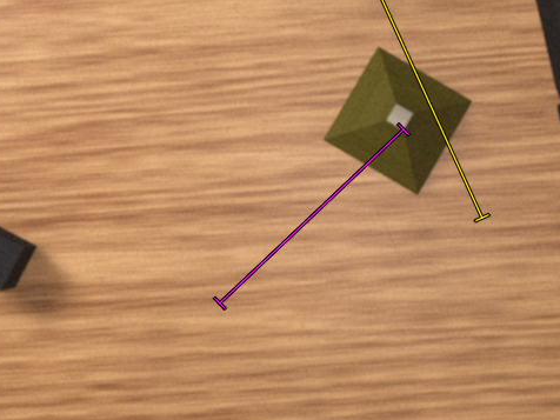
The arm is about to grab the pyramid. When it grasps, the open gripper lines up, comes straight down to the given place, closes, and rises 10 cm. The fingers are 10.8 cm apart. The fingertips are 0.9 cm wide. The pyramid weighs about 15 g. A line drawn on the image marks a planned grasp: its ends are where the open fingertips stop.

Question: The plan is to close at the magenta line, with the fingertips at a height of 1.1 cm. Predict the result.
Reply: A finger hits the pyramid on the way in.
